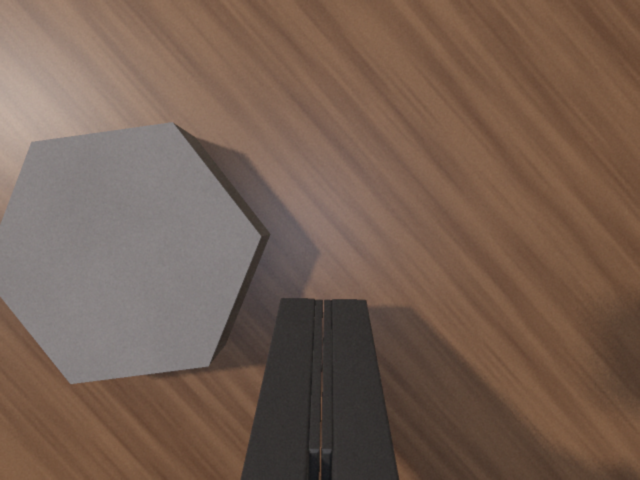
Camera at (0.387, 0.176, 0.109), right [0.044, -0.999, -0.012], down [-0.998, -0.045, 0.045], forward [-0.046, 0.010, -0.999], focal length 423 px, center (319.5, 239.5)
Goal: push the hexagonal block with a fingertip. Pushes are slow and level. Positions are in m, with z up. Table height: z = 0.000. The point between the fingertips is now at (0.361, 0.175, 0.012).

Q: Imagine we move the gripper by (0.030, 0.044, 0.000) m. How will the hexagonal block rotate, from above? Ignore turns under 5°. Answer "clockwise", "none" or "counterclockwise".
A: counterclockwise

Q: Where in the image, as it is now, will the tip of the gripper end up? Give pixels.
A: (139, 191)
